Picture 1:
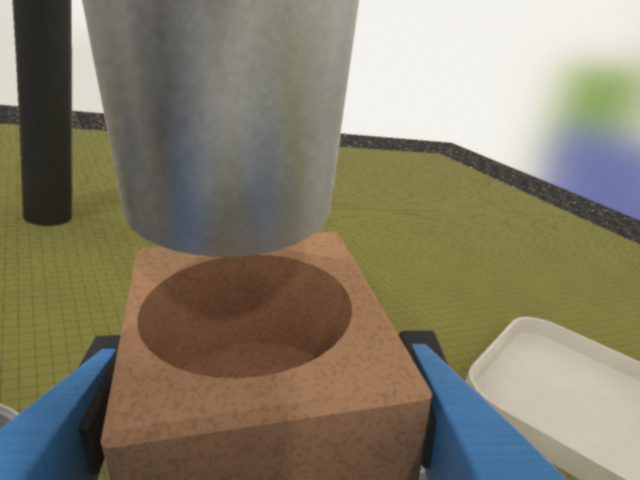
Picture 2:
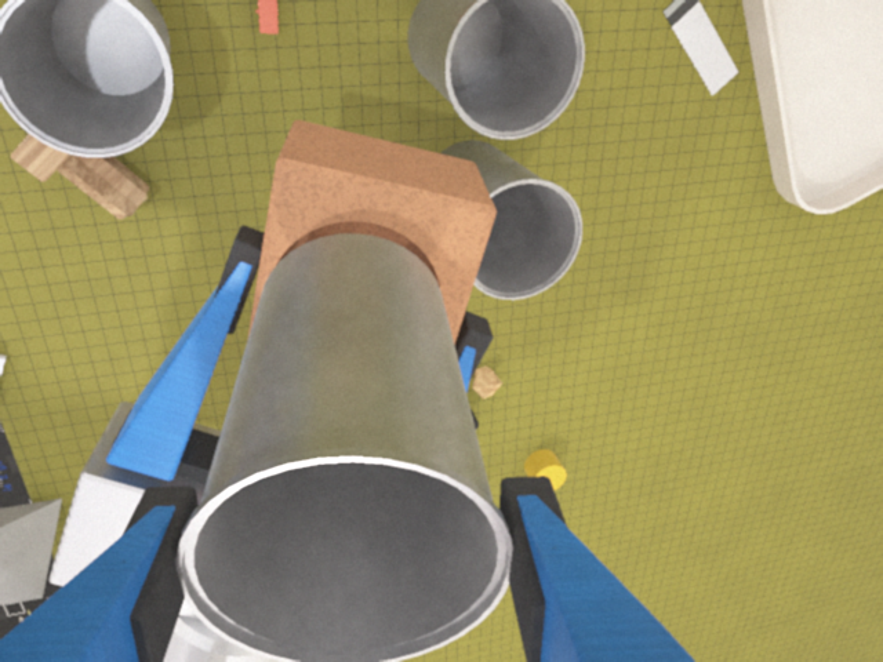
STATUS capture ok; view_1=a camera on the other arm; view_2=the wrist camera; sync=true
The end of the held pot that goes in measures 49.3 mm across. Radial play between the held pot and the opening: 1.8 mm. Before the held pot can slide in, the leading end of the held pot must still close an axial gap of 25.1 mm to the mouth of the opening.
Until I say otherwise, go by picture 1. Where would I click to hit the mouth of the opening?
(246, 305)
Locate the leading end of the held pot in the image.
(229, 199)
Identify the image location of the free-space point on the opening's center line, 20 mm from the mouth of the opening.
(242, 233)
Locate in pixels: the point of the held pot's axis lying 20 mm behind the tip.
(227, 120)
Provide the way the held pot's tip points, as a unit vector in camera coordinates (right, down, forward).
[-0.06, 0.84, 0.53]
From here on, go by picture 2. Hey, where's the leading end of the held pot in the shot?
(352, 315)
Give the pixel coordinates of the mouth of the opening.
(355, 303)
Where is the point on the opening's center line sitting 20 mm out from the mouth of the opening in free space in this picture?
(354, 335)
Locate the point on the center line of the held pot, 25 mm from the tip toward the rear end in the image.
(351, 373)
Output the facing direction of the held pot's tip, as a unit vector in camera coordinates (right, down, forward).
[-0.07, -0.58, 0.82]
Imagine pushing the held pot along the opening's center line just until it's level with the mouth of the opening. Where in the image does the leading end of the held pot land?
(354, 276)
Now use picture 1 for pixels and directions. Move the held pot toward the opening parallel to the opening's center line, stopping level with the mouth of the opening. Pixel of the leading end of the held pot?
(235, 287)
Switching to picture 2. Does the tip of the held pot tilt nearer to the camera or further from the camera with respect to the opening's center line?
Nearer
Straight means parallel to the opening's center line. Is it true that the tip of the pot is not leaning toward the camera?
No
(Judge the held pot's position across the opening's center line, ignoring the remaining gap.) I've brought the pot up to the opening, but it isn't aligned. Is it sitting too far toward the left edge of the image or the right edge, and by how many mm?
The left edge, 0.7 mm
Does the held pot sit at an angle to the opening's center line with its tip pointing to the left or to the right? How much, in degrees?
Left, 1°
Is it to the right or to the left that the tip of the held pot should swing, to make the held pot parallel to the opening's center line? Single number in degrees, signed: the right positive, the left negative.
1
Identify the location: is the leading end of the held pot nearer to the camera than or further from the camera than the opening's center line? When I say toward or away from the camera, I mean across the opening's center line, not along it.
Nearer
